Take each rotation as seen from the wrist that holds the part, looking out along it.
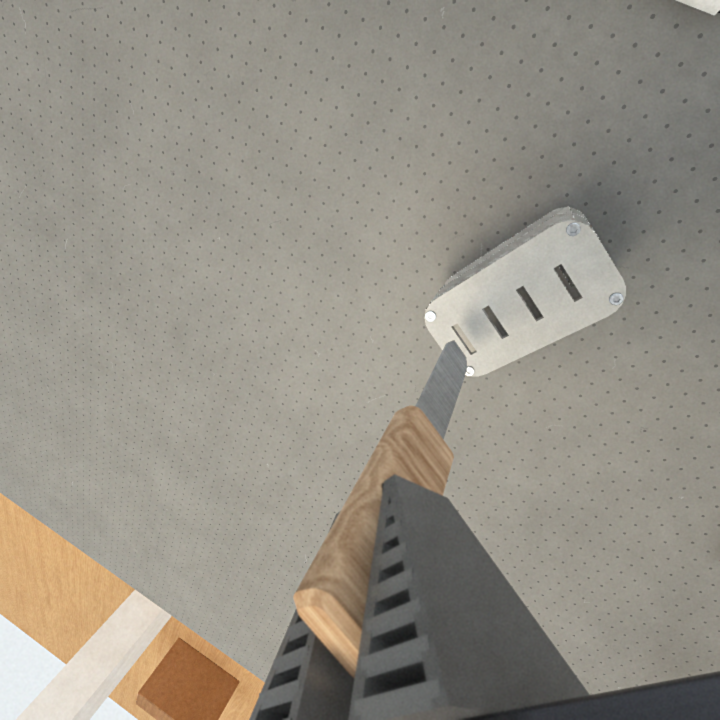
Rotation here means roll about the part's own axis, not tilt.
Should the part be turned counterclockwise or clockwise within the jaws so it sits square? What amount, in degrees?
counterclockwise, 11°

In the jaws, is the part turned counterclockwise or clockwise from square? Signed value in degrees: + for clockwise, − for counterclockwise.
11
